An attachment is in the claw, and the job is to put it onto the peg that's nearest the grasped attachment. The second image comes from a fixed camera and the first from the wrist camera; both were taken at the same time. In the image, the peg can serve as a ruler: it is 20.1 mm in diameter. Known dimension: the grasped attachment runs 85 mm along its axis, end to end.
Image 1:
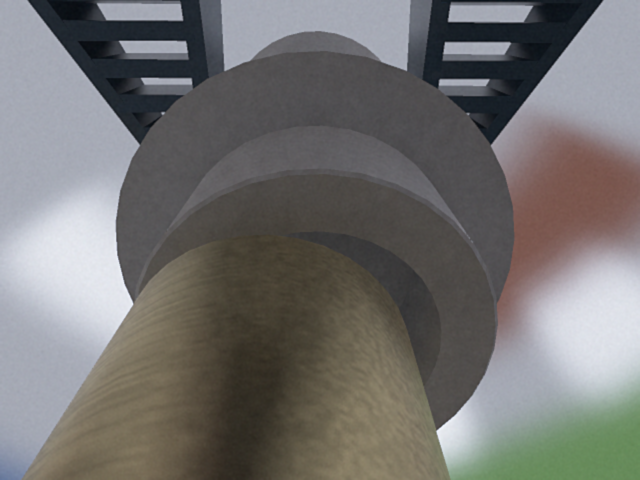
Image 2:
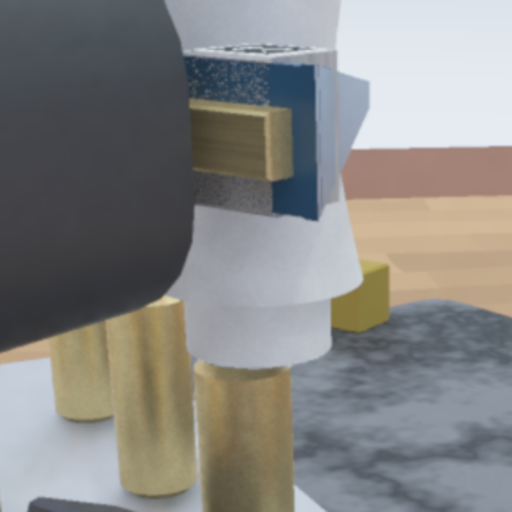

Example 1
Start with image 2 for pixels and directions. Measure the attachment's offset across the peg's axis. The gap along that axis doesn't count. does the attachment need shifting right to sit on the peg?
no
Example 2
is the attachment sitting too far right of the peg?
yes
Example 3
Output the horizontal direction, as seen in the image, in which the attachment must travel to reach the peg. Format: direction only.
left
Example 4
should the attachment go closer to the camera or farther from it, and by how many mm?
farther from the camera, 0.8 mm
